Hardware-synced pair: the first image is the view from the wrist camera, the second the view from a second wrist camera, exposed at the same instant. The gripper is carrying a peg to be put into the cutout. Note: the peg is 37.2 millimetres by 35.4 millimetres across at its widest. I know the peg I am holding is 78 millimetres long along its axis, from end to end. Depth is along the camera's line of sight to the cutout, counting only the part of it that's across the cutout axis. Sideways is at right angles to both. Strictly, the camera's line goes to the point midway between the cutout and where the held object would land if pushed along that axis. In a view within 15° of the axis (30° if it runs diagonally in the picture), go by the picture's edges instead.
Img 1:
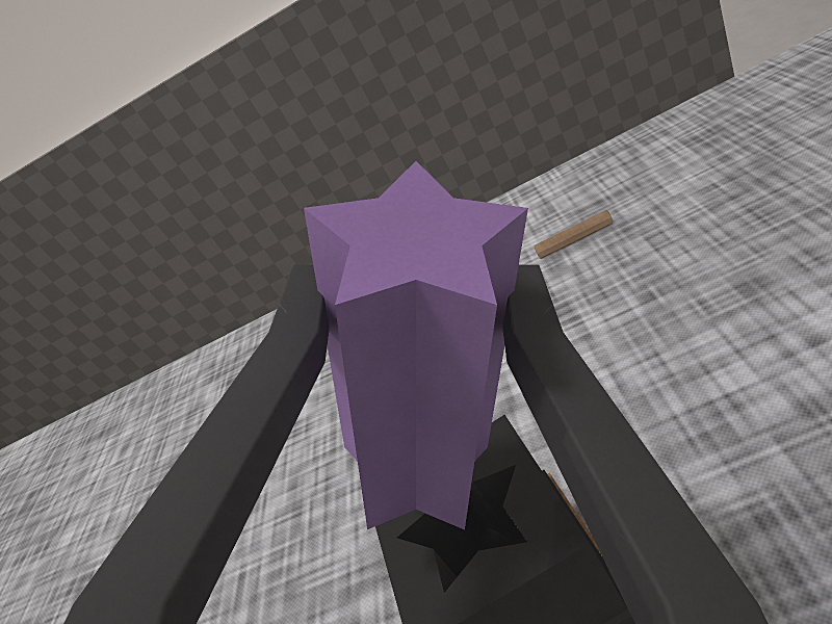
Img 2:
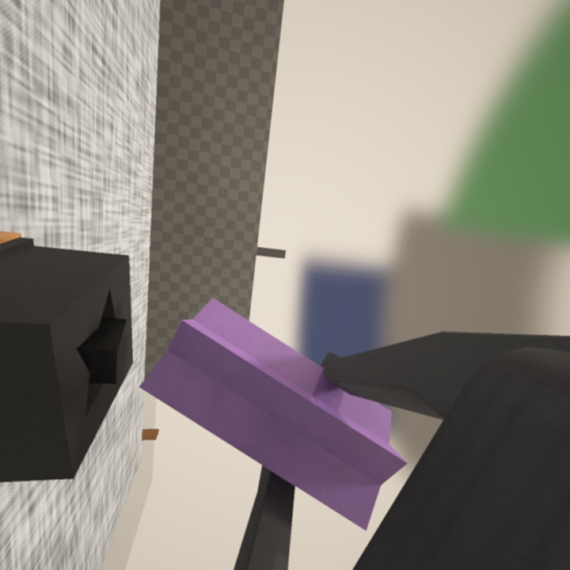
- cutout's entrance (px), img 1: (463, 518)
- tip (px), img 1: (415, 468)
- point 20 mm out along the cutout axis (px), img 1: (431, 474)
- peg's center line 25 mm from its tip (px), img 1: (415, 414)
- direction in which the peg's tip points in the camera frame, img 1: [0.00, 0.67, 0.74]
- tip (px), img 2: (179, 343)
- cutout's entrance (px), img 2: (105, 350)
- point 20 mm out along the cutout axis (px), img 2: (170, 352)
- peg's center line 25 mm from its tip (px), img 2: (240, 382)
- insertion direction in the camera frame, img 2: [-0.97, -0.09, -0.21]
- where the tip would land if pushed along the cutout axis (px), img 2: (107, 340)
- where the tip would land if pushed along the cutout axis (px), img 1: (453, 517)

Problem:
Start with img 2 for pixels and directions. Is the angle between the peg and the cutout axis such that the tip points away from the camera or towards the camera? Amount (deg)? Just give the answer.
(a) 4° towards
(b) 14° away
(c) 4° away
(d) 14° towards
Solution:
c

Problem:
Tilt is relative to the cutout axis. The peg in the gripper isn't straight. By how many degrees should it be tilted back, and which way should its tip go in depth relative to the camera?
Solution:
4°, tip toward the camera

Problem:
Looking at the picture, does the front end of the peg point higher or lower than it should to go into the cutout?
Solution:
higher

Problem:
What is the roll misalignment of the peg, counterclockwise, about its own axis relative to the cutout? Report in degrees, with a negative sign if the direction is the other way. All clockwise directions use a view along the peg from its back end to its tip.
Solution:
-20

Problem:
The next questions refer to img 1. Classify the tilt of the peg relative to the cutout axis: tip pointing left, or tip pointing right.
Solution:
left

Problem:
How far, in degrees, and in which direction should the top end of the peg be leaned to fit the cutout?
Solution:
17° to the left
